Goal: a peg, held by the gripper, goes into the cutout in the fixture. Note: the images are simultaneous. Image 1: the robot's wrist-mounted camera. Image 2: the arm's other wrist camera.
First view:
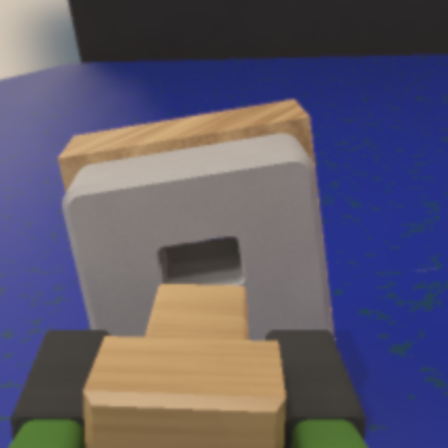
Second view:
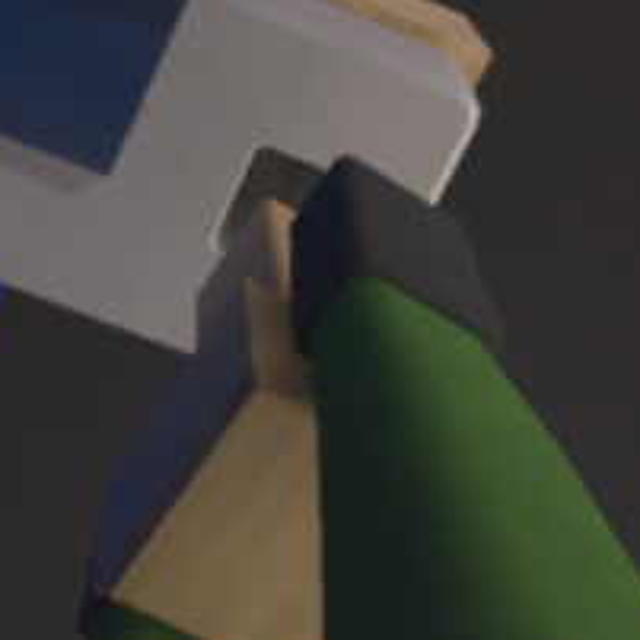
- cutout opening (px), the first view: (201, 266)
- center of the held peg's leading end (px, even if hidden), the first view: (202, 307)
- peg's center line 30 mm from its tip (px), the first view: (191, 409)
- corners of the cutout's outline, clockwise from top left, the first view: (157, 249), (237, 236), (244, 282), (166, 294)
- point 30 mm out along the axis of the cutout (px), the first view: (205, 350)
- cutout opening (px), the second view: (268, 210)
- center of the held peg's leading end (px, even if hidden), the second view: (261, 264)
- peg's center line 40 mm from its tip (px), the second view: (293, 510)
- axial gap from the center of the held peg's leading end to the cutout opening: 15.0 mm
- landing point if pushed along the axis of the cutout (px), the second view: (263, 206)
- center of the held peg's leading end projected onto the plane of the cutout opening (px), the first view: (200, 270)
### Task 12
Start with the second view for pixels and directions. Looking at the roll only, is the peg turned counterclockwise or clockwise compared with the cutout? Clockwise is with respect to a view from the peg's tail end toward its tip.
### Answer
clockwise
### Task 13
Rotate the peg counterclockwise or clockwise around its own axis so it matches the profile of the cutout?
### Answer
counterclockwise
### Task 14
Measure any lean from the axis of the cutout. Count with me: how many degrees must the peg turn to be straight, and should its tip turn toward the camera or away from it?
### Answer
1.8 degrees, toward the camera.
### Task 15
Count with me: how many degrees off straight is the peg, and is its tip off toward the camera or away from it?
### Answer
1.8 degrees, away from the camera.
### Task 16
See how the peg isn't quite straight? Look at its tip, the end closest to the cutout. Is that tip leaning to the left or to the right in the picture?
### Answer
Left
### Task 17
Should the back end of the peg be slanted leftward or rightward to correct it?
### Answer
It should be slanted leftward.
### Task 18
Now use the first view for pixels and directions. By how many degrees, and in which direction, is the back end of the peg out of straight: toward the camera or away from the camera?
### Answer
2.7°, toward the camera
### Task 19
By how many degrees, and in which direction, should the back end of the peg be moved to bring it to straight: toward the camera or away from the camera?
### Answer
2.7°, away from the camera
